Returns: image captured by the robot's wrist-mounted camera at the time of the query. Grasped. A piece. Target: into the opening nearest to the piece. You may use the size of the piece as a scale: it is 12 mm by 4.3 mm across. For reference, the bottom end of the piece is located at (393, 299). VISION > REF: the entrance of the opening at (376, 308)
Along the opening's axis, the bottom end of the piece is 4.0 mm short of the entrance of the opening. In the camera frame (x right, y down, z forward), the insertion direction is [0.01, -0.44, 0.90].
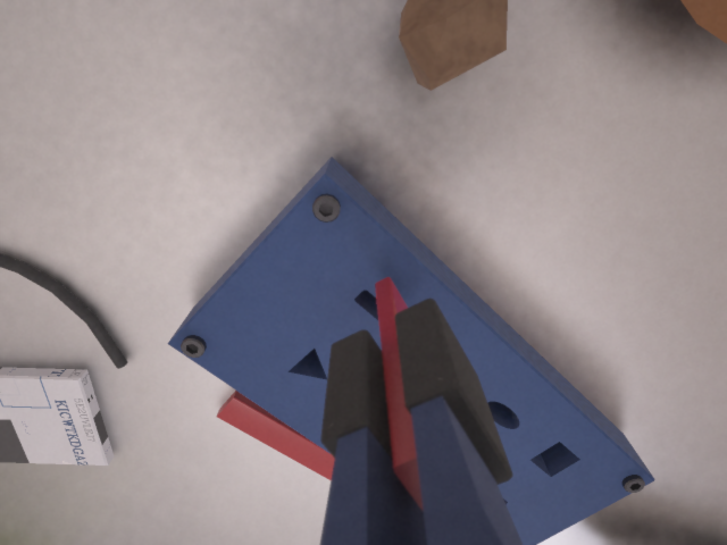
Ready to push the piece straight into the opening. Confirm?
No. Swing the piece's tail end 3° to the far side, pivoting on its tip. Turn it 17° counterclockwise, as seen from its tail end. Shift the piece 4 mm left and 5 mm to the far side. Then slide it straight in.

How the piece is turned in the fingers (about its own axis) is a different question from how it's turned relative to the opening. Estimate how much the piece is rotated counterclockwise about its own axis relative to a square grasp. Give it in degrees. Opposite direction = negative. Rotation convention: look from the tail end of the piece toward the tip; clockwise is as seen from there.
0

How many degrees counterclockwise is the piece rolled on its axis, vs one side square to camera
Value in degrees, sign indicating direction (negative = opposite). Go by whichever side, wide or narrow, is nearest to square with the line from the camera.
19
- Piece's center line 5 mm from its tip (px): (394, 308)
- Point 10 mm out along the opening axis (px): (376, 330)
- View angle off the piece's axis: 27°
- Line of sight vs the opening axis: 31°
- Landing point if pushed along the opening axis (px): (392, 291)
